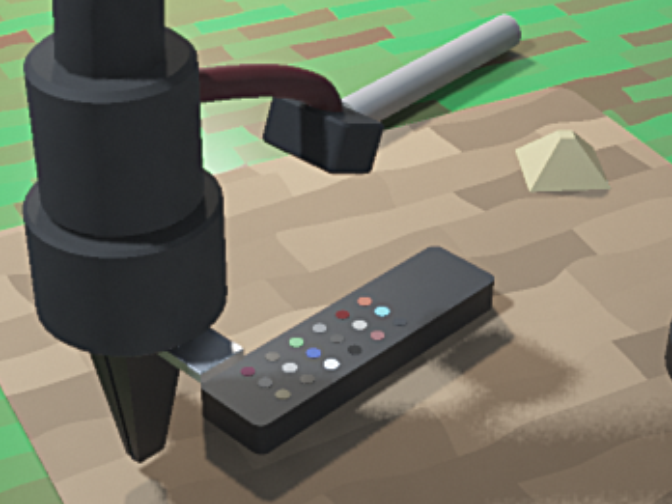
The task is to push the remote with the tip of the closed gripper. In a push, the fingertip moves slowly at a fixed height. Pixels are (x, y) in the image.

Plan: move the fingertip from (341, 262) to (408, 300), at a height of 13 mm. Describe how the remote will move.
It slides, and turns clockwise by about 15° (seen from above).
